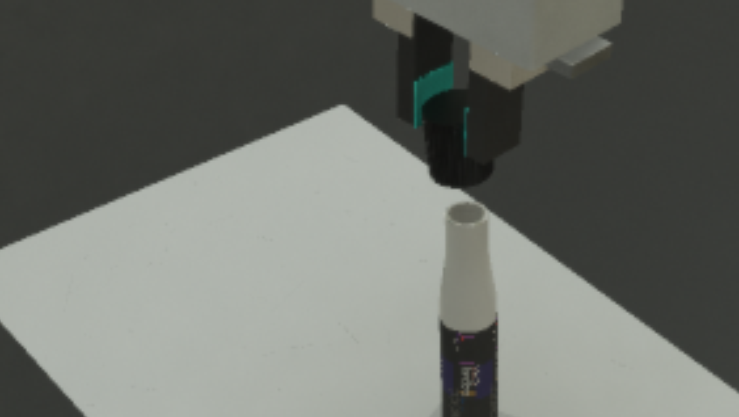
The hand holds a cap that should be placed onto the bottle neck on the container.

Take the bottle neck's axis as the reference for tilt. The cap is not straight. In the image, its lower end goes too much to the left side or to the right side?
right
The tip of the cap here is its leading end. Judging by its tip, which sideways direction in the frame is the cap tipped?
Right
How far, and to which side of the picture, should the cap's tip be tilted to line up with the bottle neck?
4.3° to the left
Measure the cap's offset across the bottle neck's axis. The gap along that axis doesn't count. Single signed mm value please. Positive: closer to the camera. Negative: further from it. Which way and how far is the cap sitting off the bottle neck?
6.4
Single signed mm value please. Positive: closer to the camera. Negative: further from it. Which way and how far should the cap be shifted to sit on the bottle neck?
-6.4
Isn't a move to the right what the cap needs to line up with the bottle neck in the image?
Yes
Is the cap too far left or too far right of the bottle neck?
left
